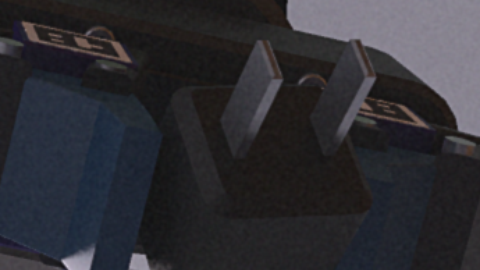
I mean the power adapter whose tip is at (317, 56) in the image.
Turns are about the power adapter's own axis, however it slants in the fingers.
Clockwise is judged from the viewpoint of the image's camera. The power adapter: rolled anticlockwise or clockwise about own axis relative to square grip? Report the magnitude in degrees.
17° anticlockwise
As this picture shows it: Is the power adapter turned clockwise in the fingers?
No
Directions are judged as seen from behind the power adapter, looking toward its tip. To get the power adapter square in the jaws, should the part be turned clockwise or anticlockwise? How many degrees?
17° anticlockwise
